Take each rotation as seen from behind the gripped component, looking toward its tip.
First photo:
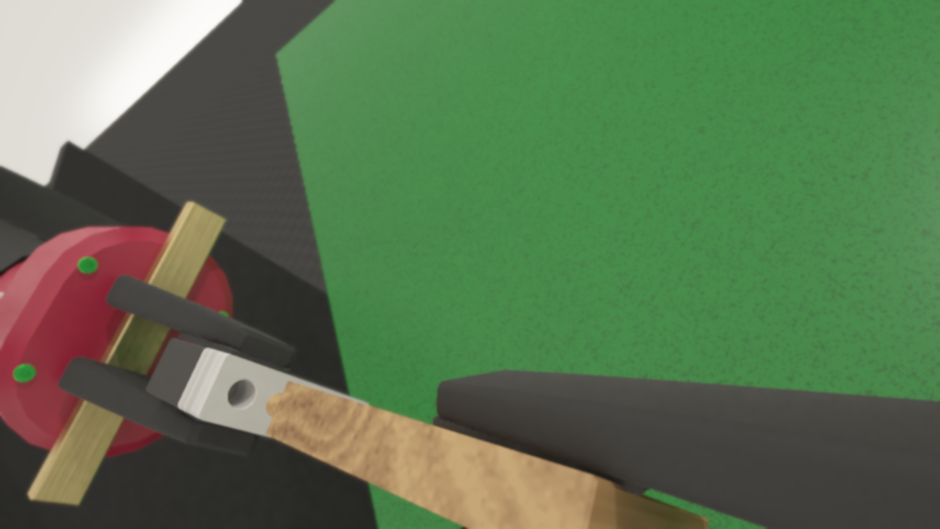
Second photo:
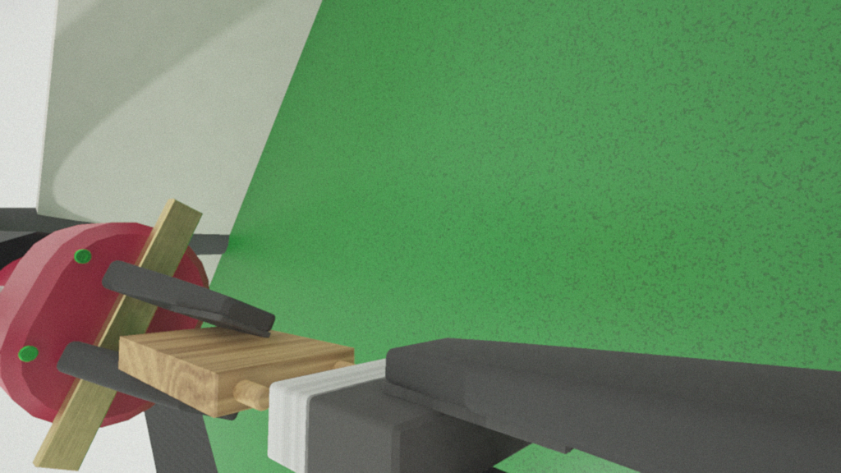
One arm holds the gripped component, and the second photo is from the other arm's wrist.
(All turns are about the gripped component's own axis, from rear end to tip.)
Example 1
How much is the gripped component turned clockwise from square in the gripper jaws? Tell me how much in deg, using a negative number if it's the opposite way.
23
